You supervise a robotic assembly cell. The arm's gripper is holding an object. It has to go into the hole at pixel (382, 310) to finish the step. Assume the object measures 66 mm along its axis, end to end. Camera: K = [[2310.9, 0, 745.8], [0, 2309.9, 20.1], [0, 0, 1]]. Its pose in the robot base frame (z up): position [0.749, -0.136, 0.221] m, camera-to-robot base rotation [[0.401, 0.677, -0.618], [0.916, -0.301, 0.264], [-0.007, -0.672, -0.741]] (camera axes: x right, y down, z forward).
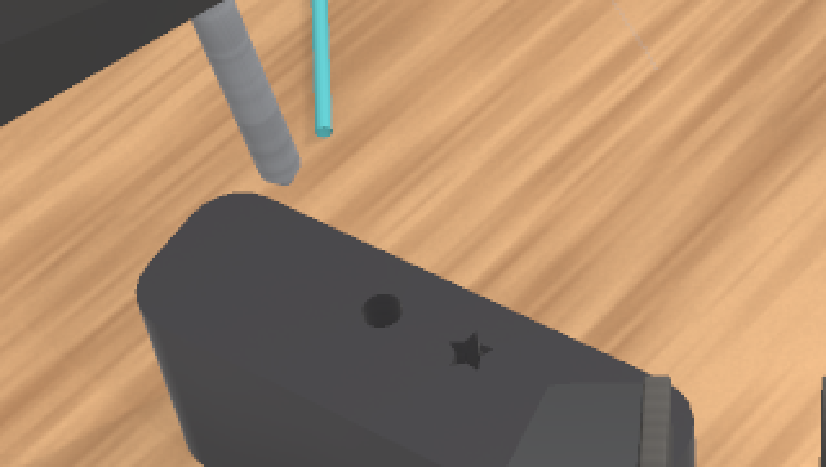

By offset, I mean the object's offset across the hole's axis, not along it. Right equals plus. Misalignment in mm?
-8 mm

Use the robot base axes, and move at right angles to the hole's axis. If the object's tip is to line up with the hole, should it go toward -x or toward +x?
-x

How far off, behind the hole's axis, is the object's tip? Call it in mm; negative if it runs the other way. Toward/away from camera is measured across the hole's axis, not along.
-6

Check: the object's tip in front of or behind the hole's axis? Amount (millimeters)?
6 mm in front

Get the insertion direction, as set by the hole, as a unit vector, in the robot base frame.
[0.00, 0.00, -1.00]

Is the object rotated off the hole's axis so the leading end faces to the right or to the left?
right
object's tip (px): [286, 180]
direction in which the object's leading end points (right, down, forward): [0.11, 0.65, 0.76]
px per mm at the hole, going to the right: 7.8
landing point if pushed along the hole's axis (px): [331, 360]
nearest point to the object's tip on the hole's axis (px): [343, 128]
